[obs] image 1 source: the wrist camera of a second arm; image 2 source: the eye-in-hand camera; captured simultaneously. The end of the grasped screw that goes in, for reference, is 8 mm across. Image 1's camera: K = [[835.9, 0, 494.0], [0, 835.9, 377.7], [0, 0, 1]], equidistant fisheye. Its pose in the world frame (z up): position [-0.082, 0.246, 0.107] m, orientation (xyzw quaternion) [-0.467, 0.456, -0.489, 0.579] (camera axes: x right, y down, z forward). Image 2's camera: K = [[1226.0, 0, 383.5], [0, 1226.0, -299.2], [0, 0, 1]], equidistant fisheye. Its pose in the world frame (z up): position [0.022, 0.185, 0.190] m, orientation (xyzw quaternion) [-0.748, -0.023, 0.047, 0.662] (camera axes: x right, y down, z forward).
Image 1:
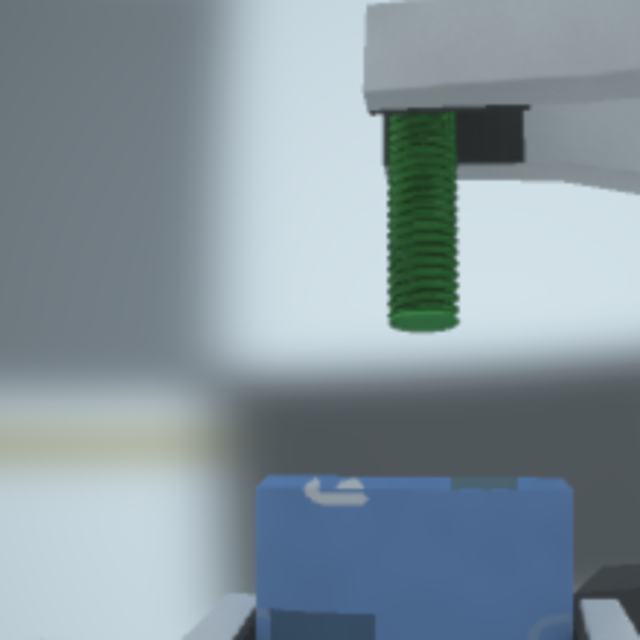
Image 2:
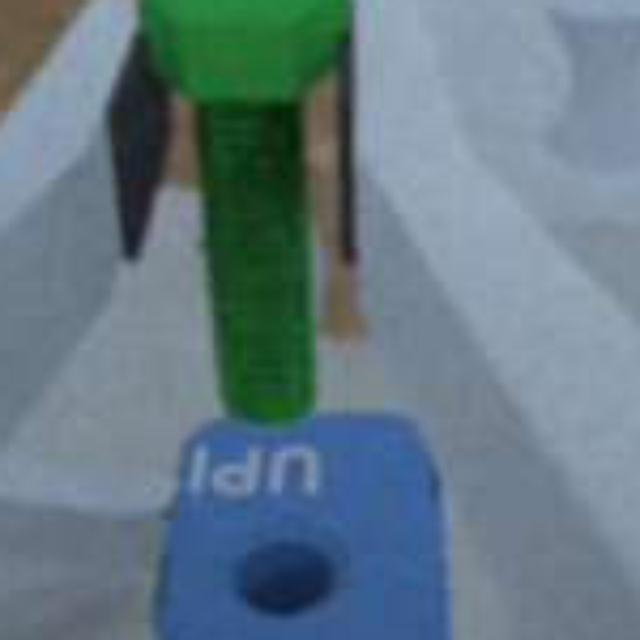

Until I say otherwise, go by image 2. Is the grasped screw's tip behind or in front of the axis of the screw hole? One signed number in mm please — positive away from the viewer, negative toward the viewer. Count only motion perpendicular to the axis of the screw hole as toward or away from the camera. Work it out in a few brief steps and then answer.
Image 2: tip at (269, 397), screw hole at (282, 567)
Image 1: tip at (423, 325), screw hole at (469, 479)
Let g be the gap along the axis, d the offset away from image 2's camera, and s the offset to the right in image 2
s ≈ 1.1 mm
In image 2 it looks 14.0 mm out along the axis: 0.63 g + 0.78 d - 0.01 s = 14.0
In image 1 it looks 16.2 mm out along the axis: 1.0 g - 0.02 s = 16.2
Solving: g = 16.2 mm, d = 4.9 mm
So: 4.9
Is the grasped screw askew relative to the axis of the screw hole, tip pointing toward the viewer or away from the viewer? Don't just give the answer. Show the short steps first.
Tip at (269, 397)
30 mm back along its center line: (246, 68)
If it were straight, that would be at (228, 75)
The difference has a component of 5.4 px away from the viewer
At about 6.77 px/mm, that's 5.4 / 6.77 = 0.8 mm
Its tail end leans asin(0.8 / 30) = 2° that way, so its tip points toward the viewer
So: Toward
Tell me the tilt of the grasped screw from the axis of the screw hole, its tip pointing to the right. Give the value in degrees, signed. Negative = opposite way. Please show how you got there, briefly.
Tip at (269, 397)
30 mm back along its center line: (246, 68)
If it were straight, that would be at (228, 75)
The difference has a component of 18.5 px to the right
At about 14.69 px/mm, that's 18.5 / 14.69 = 1.3 mm
Its tail end leans asin(1.3 / 30) = 2° that way, so its tip points to the left
So: -2
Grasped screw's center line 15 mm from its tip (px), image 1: (422, 194)
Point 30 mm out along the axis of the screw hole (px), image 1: (471, 201)
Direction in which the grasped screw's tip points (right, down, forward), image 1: [0.03, 0.98, -0.18]
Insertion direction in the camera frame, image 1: [0.00, 0.99, -0.14]
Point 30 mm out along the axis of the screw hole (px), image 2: (241, 306)
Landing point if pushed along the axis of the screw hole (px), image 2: (288, 525)
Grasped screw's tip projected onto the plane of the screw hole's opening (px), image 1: (421, 479)
